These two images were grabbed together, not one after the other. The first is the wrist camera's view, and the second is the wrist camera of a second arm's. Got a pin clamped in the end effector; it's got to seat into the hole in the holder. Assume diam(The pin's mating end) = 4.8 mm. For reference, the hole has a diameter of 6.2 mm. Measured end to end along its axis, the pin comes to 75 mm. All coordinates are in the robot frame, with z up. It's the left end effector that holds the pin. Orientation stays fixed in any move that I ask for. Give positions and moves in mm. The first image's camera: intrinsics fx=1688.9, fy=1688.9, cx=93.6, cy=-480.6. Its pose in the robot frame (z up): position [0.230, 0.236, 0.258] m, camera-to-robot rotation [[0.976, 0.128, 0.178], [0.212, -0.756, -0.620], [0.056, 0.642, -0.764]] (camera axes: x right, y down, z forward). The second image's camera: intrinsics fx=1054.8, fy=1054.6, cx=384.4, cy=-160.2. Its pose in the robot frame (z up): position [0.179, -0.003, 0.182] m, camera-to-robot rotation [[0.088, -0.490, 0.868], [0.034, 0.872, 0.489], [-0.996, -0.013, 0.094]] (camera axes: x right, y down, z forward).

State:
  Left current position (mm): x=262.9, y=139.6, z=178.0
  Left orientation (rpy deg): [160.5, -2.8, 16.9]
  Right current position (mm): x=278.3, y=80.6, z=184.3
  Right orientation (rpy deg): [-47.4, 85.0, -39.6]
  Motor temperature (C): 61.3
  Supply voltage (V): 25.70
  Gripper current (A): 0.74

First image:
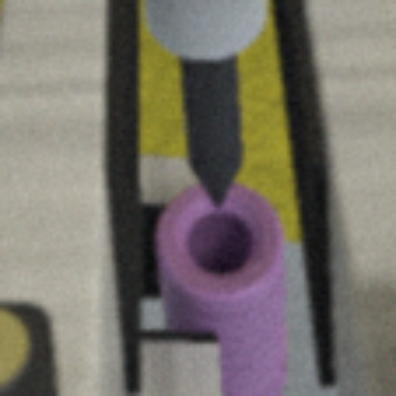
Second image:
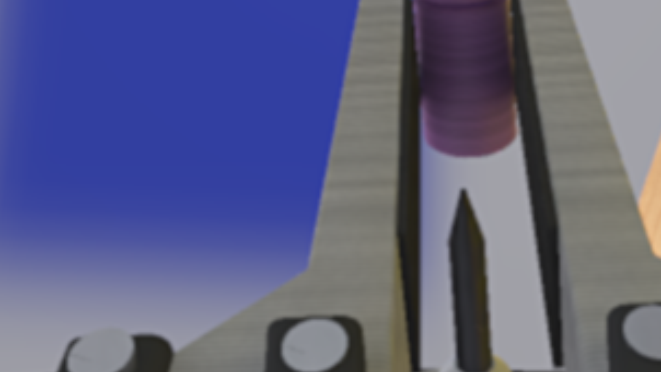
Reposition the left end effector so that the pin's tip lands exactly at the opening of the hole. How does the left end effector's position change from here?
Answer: x=2.1, y=-7.1, z=-0.9
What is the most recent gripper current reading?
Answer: 0.74 A
